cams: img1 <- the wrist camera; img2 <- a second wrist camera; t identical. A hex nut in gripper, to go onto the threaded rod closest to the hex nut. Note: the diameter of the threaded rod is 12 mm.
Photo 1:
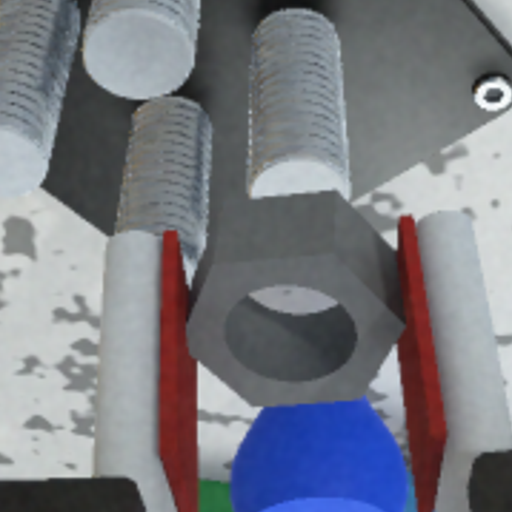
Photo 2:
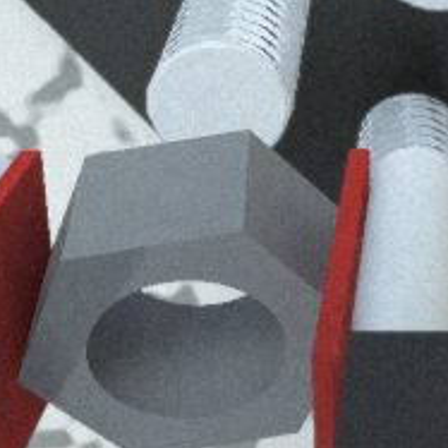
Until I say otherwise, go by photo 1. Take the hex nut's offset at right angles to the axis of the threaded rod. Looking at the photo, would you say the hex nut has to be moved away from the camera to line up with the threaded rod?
Yes
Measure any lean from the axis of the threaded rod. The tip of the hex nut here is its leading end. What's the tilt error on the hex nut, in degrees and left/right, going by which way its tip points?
4° right
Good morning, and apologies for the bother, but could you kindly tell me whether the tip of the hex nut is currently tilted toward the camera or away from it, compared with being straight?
Away
